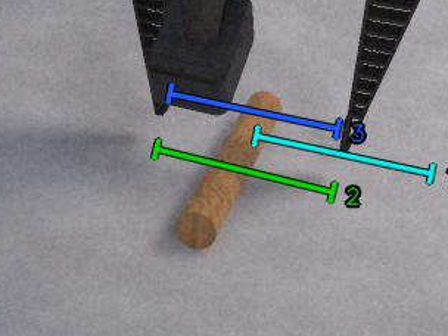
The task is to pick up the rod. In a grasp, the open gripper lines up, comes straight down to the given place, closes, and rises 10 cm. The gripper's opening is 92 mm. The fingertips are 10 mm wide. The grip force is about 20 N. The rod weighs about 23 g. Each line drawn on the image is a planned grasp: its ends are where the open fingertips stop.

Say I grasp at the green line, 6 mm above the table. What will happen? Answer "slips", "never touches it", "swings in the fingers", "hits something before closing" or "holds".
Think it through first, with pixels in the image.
Open fingertips: (156, 149) and (332, 192)
Way in: clear.
The fingers overlap it by 14 mm from their tips.
Width at the pads: 19 mm
Once gripped, the pads press on it head-on.
Weight: about 23 g
Center of mass: (233, 162), 2 mm horizontally from the middle of where it's gripped
The pads can hold that.
Answer: holds
